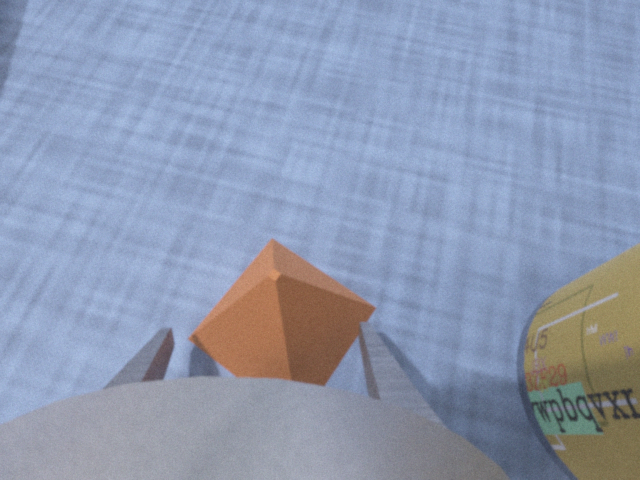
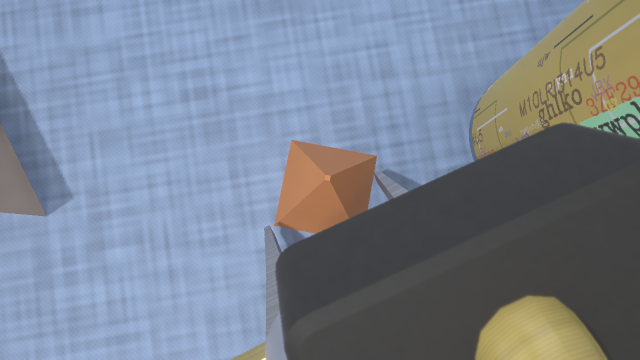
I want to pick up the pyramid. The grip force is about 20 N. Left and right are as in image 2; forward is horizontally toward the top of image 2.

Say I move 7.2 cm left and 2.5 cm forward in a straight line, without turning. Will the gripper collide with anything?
Yes
